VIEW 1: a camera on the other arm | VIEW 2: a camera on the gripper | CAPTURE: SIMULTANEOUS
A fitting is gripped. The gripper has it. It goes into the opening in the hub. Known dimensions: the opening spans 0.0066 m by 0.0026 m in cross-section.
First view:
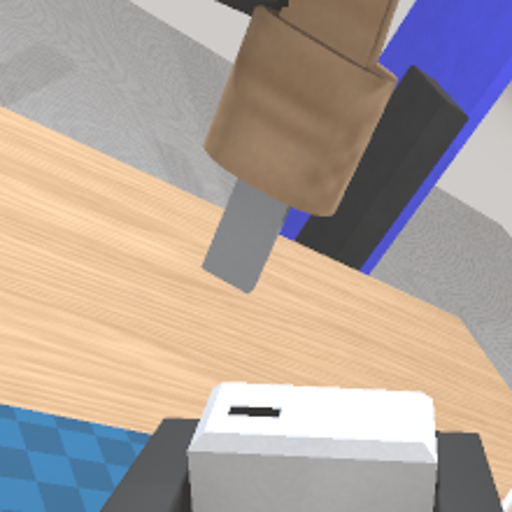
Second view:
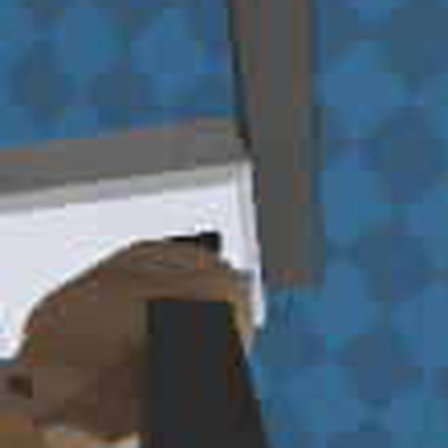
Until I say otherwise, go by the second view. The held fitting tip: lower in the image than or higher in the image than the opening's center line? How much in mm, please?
0.6 mm higher
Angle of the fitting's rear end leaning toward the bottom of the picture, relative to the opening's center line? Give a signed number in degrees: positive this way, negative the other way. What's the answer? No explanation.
4
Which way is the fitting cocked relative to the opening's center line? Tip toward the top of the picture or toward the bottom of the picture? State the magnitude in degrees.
4 degrees up
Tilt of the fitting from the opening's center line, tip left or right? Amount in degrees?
25 degrees right
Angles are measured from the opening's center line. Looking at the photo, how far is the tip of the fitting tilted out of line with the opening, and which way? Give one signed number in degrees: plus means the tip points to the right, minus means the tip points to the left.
25°
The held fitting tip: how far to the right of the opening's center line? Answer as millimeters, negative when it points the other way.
2.5
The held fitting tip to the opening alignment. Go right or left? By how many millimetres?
2.5 mm left
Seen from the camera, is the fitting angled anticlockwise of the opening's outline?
No
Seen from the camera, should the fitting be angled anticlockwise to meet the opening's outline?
Yes
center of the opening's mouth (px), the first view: (254, 411)
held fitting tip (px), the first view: (227, 279)
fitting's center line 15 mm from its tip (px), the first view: (279, 157)
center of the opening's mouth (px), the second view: (191, 246)
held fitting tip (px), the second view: (224, 278)
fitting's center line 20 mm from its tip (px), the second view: (140, 342)
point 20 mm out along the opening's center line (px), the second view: (199, 291)
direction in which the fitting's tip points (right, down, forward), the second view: [0.44, -0.40, 0.81]
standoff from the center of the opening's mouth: 17.1 mm
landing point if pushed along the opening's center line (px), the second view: (215, 241)
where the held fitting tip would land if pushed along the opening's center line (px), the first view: (234, 411)
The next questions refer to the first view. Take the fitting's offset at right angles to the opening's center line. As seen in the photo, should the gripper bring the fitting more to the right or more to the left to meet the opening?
It should bring it more to the right.
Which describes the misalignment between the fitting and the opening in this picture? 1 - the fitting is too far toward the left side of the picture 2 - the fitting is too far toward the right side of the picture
1
